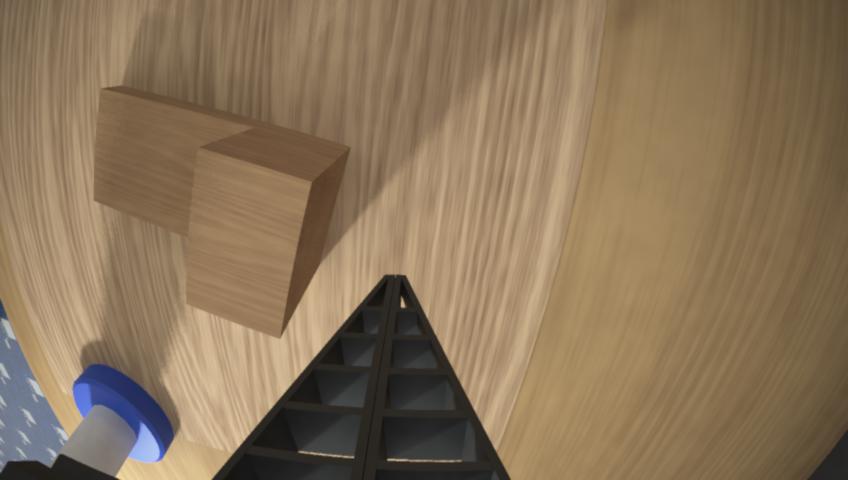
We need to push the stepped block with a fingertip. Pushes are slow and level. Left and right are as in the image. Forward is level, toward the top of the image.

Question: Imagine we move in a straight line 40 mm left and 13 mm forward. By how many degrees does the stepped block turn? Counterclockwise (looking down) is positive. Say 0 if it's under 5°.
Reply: 0

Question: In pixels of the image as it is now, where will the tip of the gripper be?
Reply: (273, 244)

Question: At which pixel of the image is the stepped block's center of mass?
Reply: (225, 194)

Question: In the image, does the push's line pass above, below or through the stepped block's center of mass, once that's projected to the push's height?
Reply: Through it
